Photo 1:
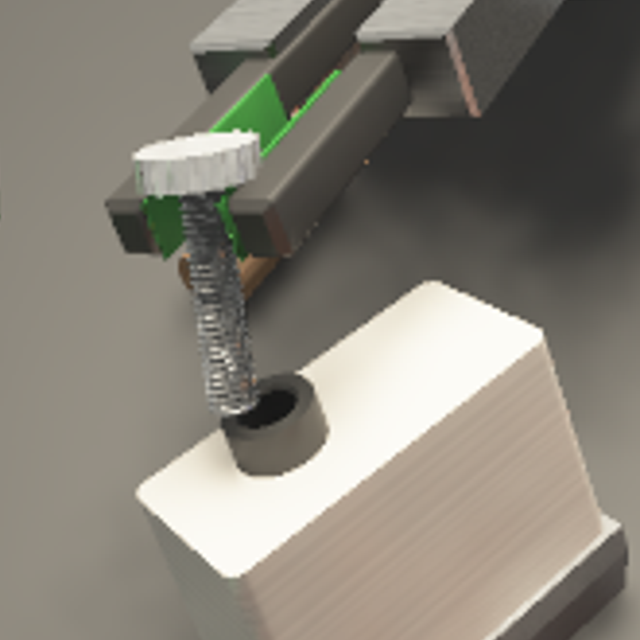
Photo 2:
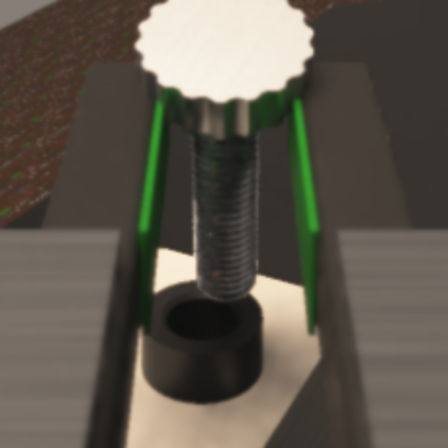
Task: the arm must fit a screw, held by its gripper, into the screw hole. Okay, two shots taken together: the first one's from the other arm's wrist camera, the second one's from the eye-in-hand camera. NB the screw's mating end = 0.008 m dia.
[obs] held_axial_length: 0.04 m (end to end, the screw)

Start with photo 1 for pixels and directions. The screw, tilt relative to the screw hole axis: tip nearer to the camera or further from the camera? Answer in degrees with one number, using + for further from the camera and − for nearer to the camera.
-13

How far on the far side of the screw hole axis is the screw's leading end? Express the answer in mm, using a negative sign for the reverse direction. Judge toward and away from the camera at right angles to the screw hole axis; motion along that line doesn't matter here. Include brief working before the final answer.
Photo 1: tip at (233, 406), screw hole at (267, 405)
Photo 2: tip at (225, 278), screw hole at (202, 314)
Let g be the gap along the axis, d the offset away from photo 1's camera, and s the offset to the right in photo 1
s ≈ -4.7 mm
In photo 1 it looks 2.0 mm out along the axis: 0.84 g + 0.54 d + 0.01 s = 2.0
In photo 2 it looks 4.4 mm out along the axis: 0.82 g - 0.41 d - 0.4 s = 4.4
Solving: g = 2.8 mm, d = -0.6 mm
Answer: -0.6

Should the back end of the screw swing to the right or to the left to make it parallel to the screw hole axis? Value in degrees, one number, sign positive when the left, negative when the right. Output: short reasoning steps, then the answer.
Tip at (233, 406)
30 mm back along its center line: (206, 213)
If it were straight, that would be at (166, 241)
The difference has a component of 47.8 px to the right
At about 6.86 px/mm, that's 47.8 / 6.86 = 7.0 mm
Its back end leans asin(7.0 / 30) = 13° that way, so its tip points to the left
Answer: 13
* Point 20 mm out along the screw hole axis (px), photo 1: (224, 298)
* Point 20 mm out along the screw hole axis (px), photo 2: (202, 172)
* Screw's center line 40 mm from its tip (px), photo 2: (225, 41)
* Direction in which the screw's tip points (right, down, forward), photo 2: [0.00, 0.81, 0.59]
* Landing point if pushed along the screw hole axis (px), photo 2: (225, 297)
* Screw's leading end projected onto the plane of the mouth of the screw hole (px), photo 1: (239, 421)

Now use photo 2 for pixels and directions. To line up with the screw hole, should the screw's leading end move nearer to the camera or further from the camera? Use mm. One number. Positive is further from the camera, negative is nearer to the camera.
-3.7

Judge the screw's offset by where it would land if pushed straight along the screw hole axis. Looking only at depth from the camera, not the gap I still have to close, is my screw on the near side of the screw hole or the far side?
It's on the far side.
